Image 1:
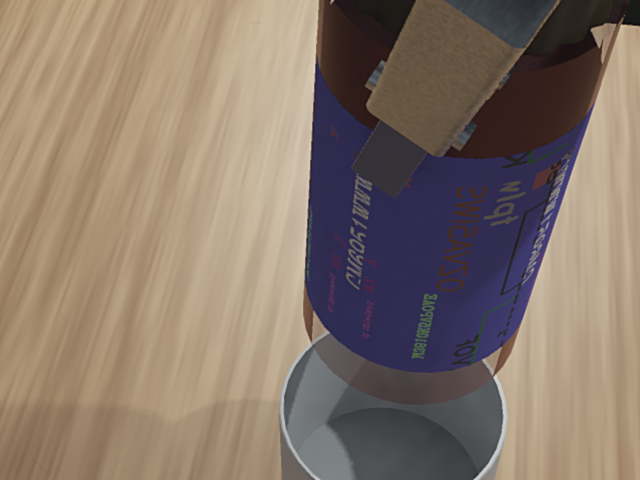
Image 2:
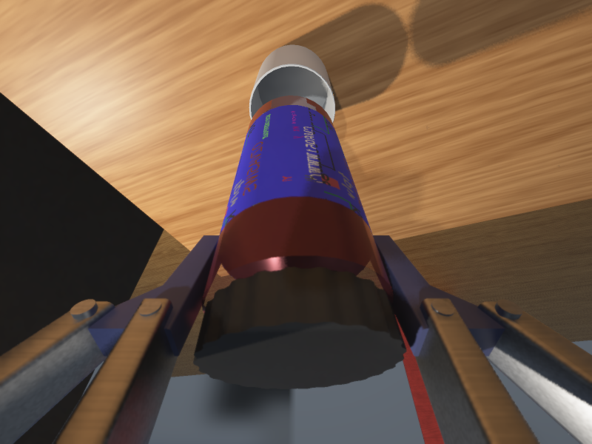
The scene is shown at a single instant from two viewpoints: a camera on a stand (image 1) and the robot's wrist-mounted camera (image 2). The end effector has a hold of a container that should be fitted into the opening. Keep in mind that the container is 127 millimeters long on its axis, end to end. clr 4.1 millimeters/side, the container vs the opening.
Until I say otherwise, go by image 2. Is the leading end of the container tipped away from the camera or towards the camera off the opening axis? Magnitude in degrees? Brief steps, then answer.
If it were straight, the container would be seen about 29° from end-on
It's seen about 25° from end-on
Its back end leans 29 - 25 = 4° towards the camera, so its leading end points away from the camera
Answer: Away, 4 degrees
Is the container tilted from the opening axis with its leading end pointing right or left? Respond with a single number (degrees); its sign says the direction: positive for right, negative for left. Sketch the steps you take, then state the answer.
Leading end at [291, 141]
50 mm back along its center line: [293, 188]
If it were straight, that would be at [290, 193]
The difference has a component of 3.1 px right
At about 2.04 px/mm, that's 3.1 / 2.04 = 1.5 mm
Its back end leans asin(1.5 / 50) = 2° that way, so its leading end points left
Answer: -2
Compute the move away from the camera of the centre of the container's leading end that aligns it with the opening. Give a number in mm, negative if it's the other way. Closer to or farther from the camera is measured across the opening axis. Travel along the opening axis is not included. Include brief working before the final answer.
Image 2: leading end at [291, 141], opening at [292, 114]
Image 1: leading end at [409, 313], opening at [393, 406]
Let g be the gap along the axis, d the offset away from image 2's camera, and s the offset to the right in image 2
s ≈ -0.1 mm
In image 2 it looks 16.1 mm out along the axis: 0.39 g + 0.92 d = 16.1
In image 1 it looks 23.9 mm out along the axis: 0.54 g + 0.34 d - 0.78 s = 23.9
Solving: g = 45.1 mm, d = -1.6 mm
Answer: 1.6
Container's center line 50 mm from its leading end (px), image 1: [433, 189]
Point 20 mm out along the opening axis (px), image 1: [397, 367]
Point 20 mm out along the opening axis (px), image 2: [292, 126]
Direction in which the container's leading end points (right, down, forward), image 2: [-0.03, -0.70, 0.71]
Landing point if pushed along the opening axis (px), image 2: [292, 111]
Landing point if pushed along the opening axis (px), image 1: [399, 408]
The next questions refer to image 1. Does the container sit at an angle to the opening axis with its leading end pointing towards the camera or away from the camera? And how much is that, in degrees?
Away, 3 degrees
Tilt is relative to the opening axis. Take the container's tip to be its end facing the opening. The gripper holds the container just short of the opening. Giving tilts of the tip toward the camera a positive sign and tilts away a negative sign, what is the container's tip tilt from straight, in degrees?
-3°
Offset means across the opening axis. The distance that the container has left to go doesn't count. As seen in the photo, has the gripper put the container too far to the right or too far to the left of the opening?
It has put it too far to the right.
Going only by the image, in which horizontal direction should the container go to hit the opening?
Leftward
